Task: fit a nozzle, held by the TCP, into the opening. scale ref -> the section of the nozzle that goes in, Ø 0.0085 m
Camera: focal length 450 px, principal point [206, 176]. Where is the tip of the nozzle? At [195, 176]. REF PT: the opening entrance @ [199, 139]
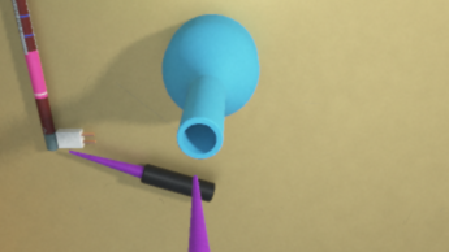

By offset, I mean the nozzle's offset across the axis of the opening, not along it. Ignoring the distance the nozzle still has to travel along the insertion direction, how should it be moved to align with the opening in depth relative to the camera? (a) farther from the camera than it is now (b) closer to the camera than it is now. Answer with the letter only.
b
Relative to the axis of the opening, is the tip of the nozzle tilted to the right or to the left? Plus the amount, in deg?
Left, 7°
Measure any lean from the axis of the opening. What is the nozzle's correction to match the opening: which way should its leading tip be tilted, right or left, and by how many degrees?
Right, 7 degrees
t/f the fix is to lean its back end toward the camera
true
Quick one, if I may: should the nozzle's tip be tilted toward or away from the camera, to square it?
Away
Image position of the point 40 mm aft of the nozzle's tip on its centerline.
[199, 250]
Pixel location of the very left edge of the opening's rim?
[182, 136]
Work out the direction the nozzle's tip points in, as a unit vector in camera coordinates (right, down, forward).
[-0.05, -0.60, 0.80]
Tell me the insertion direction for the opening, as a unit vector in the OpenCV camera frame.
[0.06, -0.52, 0.85]
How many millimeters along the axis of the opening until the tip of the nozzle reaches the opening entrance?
5.2 mm
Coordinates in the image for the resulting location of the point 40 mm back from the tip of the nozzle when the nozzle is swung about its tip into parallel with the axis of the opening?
[185, 240]
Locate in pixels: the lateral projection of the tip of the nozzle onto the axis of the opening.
[198, 145]
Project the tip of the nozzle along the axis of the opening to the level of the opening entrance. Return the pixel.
[196, 170]
